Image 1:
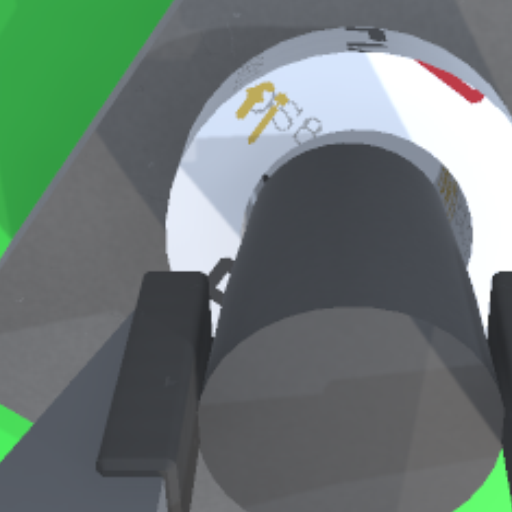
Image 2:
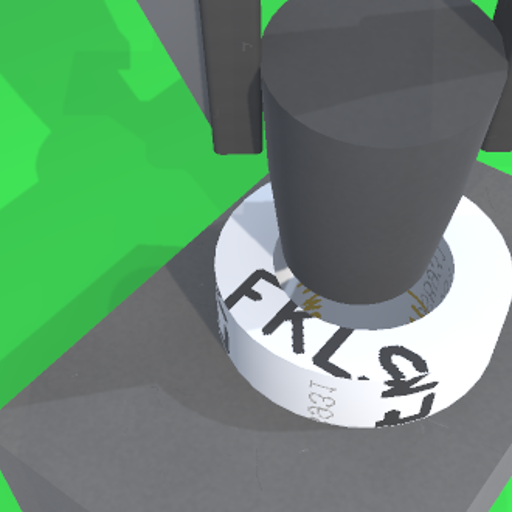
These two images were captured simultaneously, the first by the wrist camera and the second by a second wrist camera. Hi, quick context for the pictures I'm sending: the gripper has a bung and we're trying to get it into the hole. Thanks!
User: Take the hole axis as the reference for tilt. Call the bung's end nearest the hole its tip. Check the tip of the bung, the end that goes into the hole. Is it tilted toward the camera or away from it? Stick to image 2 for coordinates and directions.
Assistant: Away from it
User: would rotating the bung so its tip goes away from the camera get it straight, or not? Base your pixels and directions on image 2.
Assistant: no
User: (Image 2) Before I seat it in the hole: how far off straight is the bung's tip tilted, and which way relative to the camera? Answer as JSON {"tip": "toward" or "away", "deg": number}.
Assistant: {"tip": "away", "deg": 9}
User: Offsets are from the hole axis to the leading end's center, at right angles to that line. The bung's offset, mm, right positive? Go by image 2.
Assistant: -1.1 mm
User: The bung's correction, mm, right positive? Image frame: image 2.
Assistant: 1.1 mm
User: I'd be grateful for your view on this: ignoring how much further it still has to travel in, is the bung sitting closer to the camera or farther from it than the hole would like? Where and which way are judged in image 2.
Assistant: farther
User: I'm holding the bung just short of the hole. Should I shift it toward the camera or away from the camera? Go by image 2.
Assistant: I should shift it toward the camera.
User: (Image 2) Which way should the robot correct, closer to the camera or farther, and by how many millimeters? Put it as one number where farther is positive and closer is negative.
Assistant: -1.4 mm
